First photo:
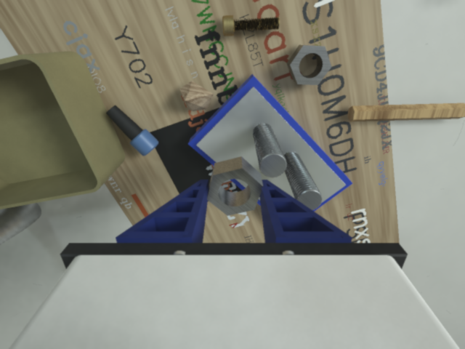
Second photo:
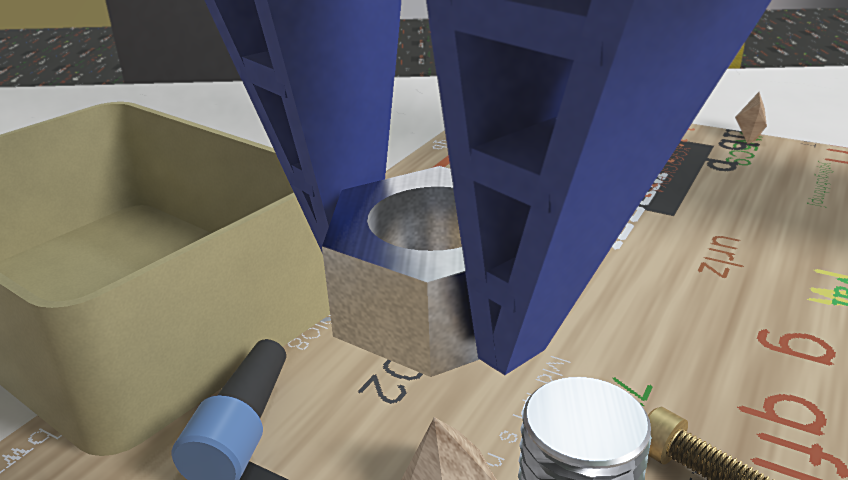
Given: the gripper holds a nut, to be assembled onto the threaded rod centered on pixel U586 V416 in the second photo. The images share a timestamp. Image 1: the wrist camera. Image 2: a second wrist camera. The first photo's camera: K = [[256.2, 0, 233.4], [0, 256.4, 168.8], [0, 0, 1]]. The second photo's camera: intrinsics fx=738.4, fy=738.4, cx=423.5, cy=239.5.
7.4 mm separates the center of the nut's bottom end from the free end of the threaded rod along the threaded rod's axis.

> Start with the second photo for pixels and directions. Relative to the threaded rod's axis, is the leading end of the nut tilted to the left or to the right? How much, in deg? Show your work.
Leading end at (436, 305)
10 mm back along its center line: (434, 241)
If it were straight, that would be at (435, 240)
The difference has a component of 0.8 px to the left
At about 7.81 px/mm, that's 0.8 / 7.81 = 0.1 mm
Its tail end leans asin(0.1 / 10) = 1° that way, so its leading end points to the right
Answer: 1° right

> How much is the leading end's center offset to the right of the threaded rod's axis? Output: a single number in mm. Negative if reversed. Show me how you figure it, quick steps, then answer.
Leading end at (436, 305), threaded rod at (586, 416)
Gap along the axis ≈ 7.4 mm
Pushed straight on, it lands at (437, 349)
Its miss has a component of 151.0 px to the left
Scale that way ≈ 7.7 px/mm
Offset = 151.0 / 7.7 = 19.6 mm
Answer: -19.6

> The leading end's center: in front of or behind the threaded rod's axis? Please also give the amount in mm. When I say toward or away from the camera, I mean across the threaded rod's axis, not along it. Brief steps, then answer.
The second photo: leading end at (436, 305), threaded rod at (586, 416)
The first photo: leading end at (234, 179), threaded rod at (273, 166)
Let g be the gap along the axis, d the offset away from the second photo's camera, and s the offset to the right in the second photo
s ≈ -19.6 mm
In the second photo it looks 11.2 mm out along the axis: 0.74 g + 0.67 d + 0.09 s = 11.2
In the first photo it looks 0.8 mm out along the axis: 0.46 g - 0.82 d - 0.34 s = 0.8
Solving: g = 7.3 mm, d = 11.3 mm
Answer: 11.3 mm behind
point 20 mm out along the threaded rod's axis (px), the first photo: (278, 183)
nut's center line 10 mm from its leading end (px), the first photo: (234, 189)
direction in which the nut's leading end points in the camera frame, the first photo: [0.00, -0.47, 0.88]
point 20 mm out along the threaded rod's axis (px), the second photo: (602, 278)
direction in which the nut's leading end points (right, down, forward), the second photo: [0.03, 0.86, 0.51]
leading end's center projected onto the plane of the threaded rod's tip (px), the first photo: (234, 173)

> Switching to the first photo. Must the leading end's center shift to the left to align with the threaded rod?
no

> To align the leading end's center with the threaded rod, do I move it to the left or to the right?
right

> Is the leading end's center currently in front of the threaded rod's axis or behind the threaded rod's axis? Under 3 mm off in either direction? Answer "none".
none

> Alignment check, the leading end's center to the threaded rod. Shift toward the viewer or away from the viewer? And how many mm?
0.8 mm toward
